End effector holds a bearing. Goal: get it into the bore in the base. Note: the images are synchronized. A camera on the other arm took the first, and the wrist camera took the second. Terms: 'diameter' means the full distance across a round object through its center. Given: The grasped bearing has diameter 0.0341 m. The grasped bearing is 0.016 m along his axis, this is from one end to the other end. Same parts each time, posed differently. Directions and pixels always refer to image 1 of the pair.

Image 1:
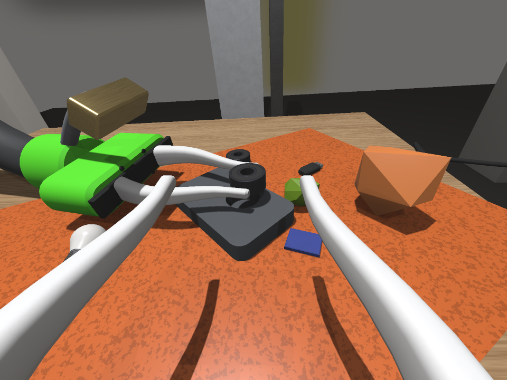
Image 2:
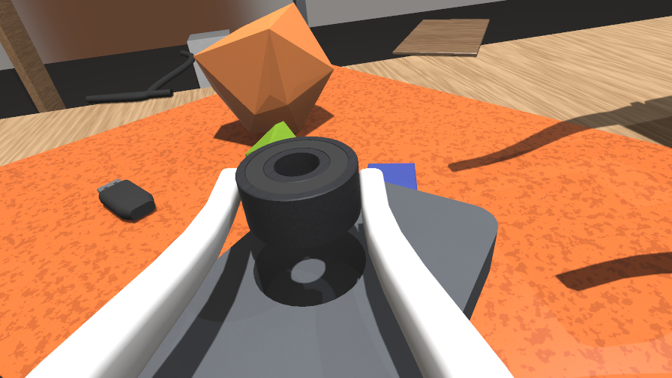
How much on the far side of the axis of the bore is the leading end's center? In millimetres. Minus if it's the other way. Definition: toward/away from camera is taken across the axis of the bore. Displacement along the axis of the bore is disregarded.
-2.2
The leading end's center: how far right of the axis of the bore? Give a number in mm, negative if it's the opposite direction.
6.6
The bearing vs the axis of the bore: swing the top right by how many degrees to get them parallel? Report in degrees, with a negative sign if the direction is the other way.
0.0

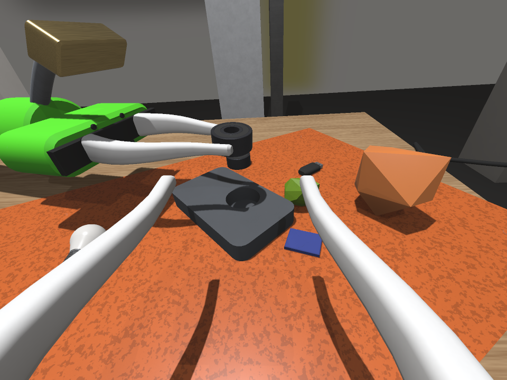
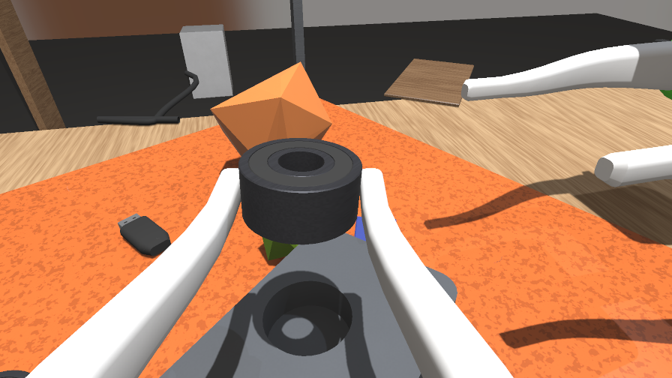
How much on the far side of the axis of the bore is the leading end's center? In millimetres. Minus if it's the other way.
1.0
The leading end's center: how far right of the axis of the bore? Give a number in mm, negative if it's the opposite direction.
-3.6
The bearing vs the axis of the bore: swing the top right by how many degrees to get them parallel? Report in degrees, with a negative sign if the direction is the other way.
-3.2

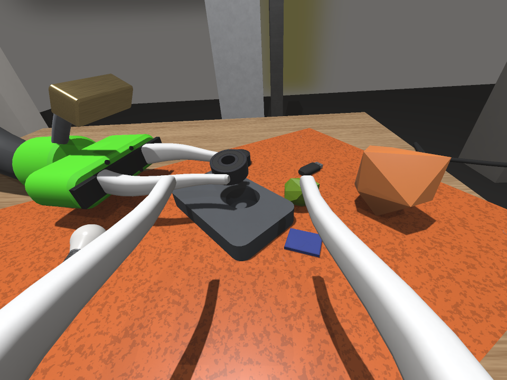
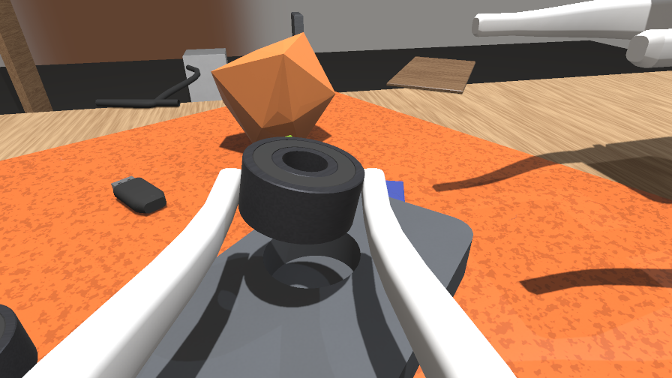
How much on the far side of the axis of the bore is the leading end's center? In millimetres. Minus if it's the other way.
6.8
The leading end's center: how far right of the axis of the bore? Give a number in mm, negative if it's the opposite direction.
-8.5
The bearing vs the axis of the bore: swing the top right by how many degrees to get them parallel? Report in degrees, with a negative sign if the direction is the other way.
2.4

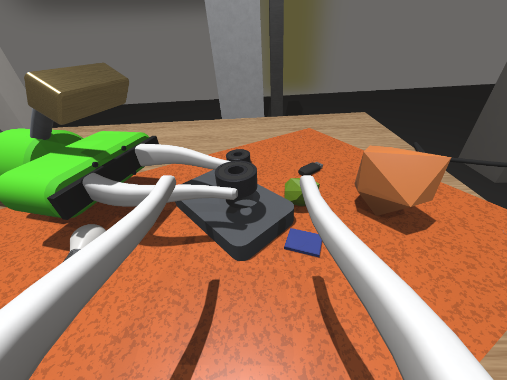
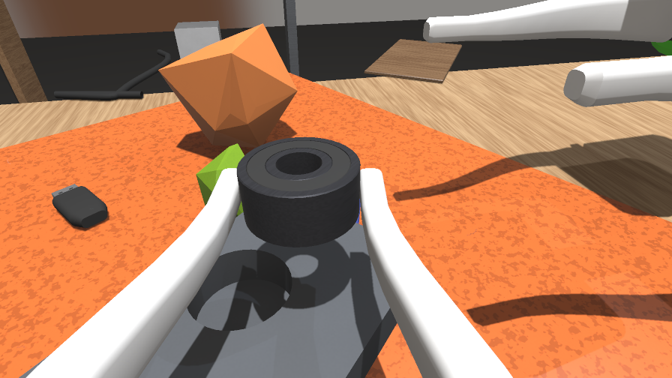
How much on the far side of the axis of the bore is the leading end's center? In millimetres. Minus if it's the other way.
-21.9
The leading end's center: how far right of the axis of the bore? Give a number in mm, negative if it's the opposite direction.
-3.7
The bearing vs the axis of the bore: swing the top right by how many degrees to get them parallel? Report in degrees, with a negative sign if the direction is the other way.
-1.8

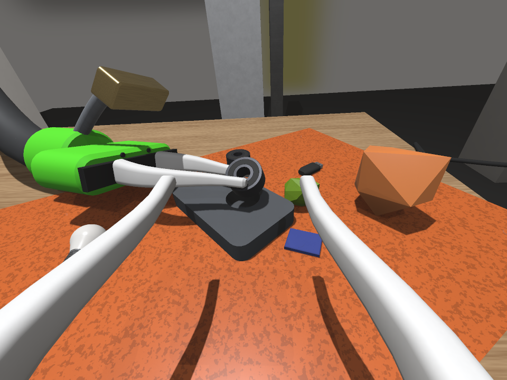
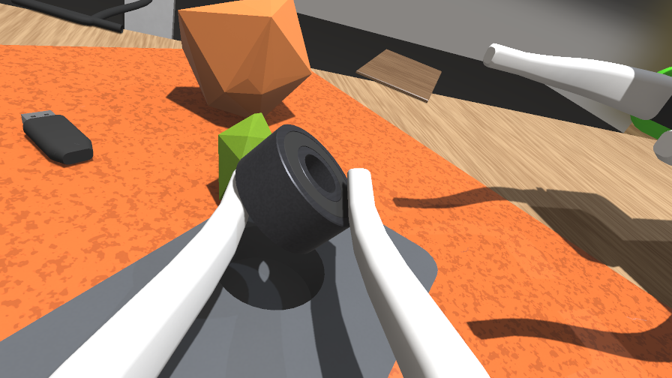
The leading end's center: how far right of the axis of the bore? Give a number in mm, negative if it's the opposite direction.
6.4
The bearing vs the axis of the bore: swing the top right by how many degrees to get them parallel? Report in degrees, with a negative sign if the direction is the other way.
12.4

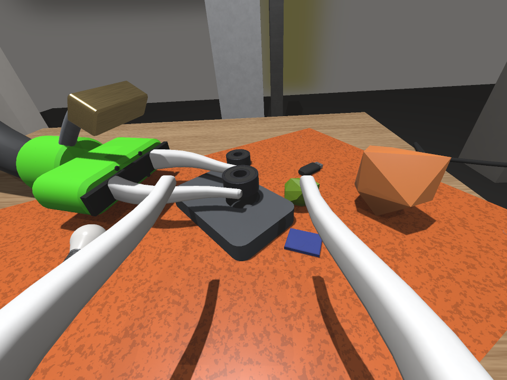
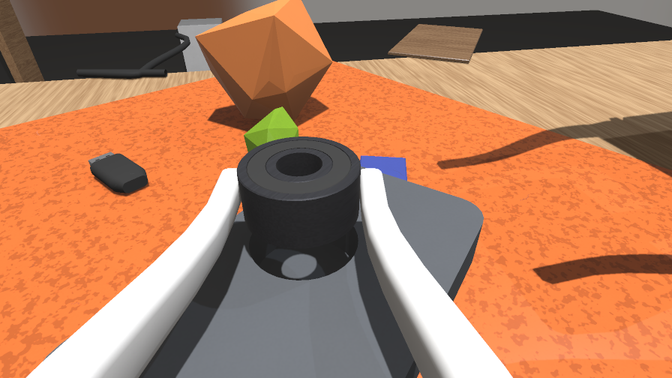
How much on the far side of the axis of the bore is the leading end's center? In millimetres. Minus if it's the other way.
0.0
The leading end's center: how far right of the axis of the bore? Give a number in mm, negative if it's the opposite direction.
0.0
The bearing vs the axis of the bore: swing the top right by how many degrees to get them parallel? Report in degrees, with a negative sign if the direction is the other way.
0.0
